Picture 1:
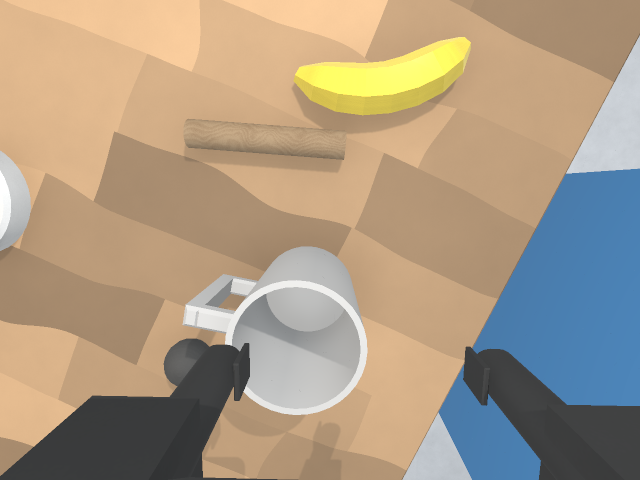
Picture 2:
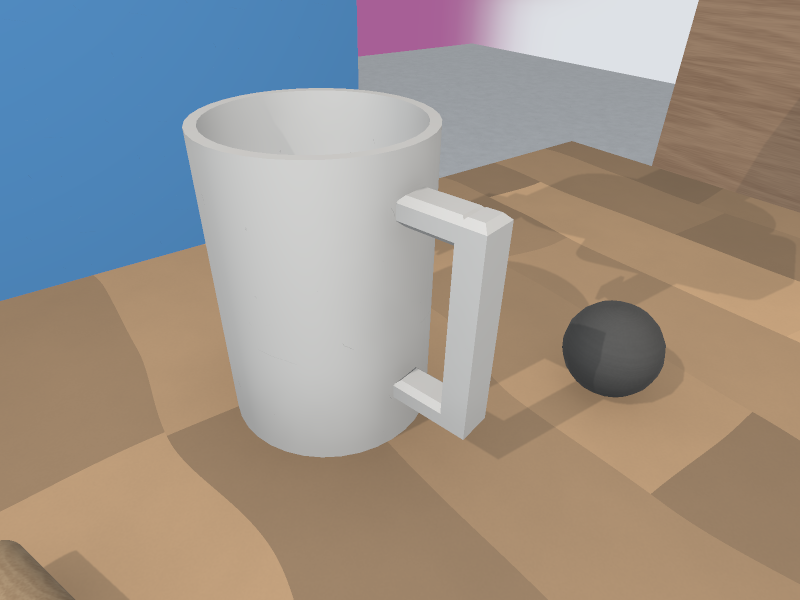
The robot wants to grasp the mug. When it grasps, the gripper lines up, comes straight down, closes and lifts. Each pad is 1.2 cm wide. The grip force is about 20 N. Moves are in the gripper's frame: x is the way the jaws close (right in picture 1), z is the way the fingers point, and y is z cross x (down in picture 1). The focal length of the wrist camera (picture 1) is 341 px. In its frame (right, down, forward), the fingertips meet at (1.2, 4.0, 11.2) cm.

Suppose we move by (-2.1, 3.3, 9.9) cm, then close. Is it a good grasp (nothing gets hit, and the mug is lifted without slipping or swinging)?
No

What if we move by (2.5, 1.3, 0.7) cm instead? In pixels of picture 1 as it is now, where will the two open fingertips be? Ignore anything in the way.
(324, 383) and (523, 387)

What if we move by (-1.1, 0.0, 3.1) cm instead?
(239, 322) and (406, 324)

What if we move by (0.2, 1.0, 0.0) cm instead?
(257, 386) and (468, 390)

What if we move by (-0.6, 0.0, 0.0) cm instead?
(233, 358) and (446, 361)
